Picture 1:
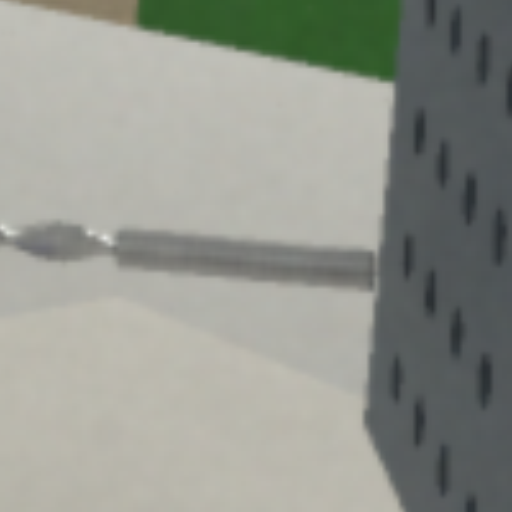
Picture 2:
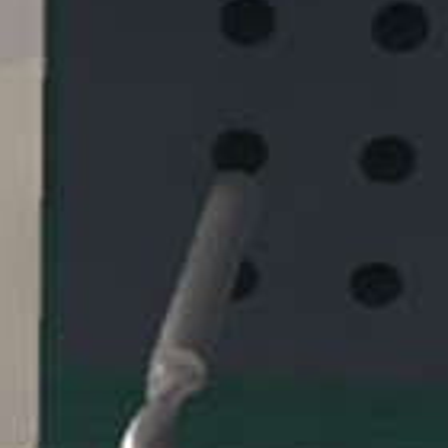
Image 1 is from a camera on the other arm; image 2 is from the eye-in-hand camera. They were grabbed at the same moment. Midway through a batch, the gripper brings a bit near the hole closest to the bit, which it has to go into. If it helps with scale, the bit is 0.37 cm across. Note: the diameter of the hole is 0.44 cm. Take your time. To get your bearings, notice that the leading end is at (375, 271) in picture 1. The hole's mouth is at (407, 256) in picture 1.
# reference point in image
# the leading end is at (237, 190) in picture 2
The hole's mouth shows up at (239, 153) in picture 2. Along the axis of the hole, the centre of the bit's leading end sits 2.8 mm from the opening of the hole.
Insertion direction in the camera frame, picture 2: [0.01, -0.43, 0.90]
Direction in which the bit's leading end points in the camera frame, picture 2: [0.19, -0.43, 0.88]
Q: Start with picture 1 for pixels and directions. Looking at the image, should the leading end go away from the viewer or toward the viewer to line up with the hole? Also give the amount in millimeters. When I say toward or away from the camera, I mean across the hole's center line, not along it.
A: 0.5 mm toward
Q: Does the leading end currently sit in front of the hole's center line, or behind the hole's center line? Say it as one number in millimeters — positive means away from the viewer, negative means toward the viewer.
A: 0.5
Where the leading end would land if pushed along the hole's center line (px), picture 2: (237, 171)
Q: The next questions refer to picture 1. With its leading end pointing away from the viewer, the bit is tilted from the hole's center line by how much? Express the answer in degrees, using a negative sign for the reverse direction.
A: -10
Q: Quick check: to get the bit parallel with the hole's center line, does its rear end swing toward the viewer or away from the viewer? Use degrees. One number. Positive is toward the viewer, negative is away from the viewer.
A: 10
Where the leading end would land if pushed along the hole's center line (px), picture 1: (406, 273)
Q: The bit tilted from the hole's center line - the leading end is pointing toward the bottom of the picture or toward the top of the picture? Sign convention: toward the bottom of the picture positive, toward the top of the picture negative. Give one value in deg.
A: 2
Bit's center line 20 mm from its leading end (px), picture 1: (154, 250)
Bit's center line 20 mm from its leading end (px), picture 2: (186, 343)
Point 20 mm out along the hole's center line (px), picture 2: (241, 301)
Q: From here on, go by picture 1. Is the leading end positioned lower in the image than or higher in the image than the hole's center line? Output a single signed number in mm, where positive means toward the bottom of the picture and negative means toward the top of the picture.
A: 1.5
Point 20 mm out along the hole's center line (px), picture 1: (186, 243)
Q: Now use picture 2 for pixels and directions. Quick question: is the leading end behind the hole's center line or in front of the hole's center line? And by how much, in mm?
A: 1.6 mm behind
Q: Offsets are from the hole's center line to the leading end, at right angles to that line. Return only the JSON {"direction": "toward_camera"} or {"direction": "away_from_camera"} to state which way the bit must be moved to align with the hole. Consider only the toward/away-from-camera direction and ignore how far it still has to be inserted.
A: {"direction": "toward_camera"}
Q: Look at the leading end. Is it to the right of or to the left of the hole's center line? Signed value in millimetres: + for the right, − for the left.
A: -0.2
